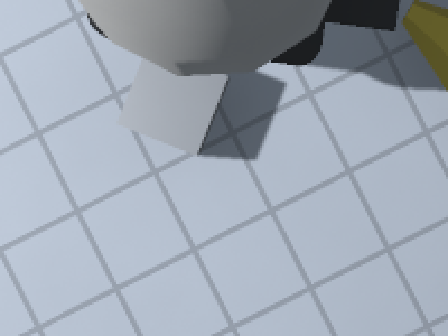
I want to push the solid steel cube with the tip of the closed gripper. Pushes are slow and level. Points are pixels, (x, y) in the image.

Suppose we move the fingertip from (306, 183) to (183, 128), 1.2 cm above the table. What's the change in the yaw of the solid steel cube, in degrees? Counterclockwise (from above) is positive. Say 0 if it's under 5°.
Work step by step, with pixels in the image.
In the image, it goes mostly left.
The center of mass is at (174, 101).
The push's line passes below the center of mass.
Pushing left, below the center of mass, turns it clockwise.
Answer: -23
